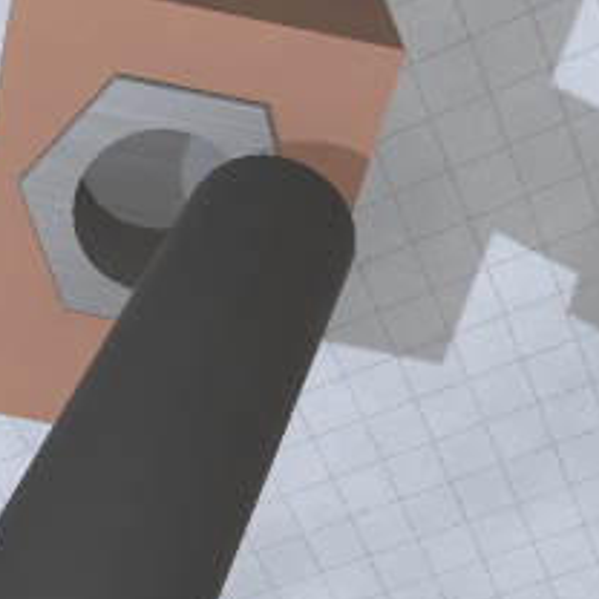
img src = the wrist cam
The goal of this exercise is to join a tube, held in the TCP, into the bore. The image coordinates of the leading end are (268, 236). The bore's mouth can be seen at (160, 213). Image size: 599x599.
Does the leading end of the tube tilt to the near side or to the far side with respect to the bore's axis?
near side
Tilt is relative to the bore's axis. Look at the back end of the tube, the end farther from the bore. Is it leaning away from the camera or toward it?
Away
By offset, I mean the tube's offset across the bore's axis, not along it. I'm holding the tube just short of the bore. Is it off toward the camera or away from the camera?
It's off away from the camera.
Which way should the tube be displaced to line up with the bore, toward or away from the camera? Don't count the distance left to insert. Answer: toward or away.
toward
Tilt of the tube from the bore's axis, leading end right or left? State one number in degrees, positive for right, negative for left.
16
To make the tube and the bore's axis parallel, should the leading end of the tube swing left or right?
left
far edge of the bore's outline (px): (168, 293)
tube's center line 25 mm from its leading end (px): (221, 329)
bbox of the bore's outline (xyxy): [72, 129, 248, 293]
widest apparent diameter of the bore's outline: 177 px
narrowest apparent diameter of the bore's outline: 163 px
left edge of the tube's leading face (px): (183, 233)
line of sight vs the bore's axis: 23°
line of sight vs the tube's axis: 30°
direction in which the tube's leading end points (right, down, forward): [0.34, -0.59, 0.73]
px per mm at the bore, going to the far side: 6.8
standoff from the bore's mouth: 0.0056 m
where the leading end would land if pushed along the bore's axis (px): (265, 219)
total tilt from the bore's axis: 17°
